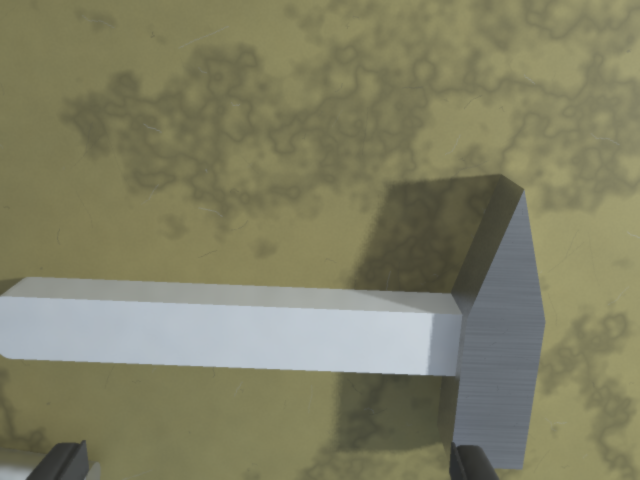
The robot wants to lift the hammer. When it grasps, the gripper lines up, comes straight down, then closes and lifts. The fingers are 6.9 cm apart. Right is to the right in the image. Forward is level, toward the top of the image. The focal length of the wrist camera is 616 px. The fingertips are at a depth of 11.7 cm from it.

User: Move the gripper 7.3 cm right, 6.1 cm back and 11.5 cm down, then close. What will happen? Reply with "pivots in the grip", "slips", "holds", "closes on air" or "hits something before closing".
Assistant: holds

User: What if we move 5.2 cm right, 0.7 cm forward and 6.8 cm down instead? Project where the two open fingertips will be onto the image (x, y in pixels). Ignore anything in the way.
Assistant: (348, 291) and (584, 292)

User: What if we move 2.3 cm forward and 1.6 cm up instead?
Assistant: (33, 391) and (479, 394)

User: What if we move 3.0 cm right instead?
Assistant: (245, 456) and (608, 458)

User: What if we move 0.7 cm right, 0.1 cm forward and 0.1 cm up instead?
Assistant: (122, 451) and (488, 454)

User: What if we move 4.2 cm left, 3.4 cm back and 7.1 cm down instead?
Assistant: (49, 407) and (267, 409)
